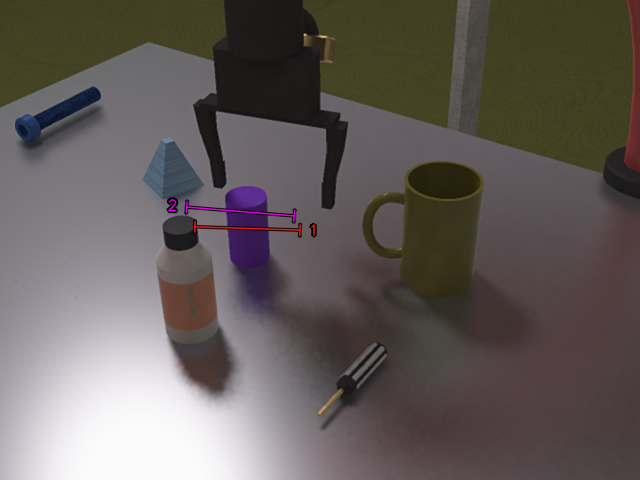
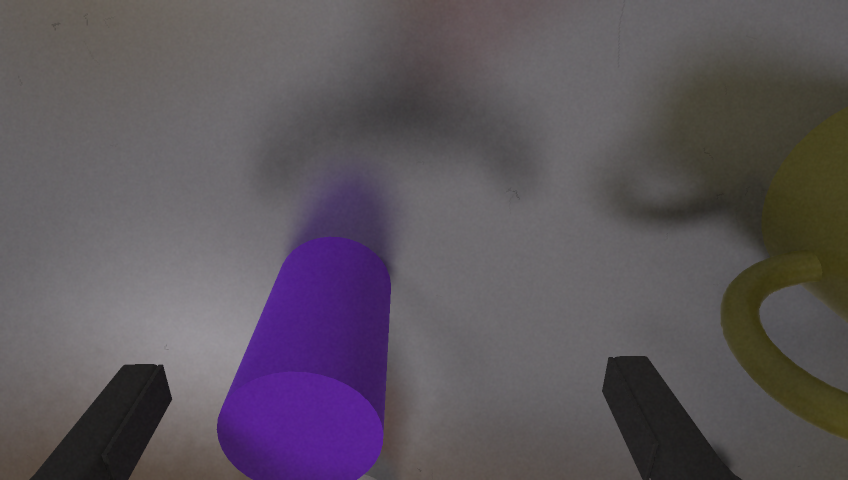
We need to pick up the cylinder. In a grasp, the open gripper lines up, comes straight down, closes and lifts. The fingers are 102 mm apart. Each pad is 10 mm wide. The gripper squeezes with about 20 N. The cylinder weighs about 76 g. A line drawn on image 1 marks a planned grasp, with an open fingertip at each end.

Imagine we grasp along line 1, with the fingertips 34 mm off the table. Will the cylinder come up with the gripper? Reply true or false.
true
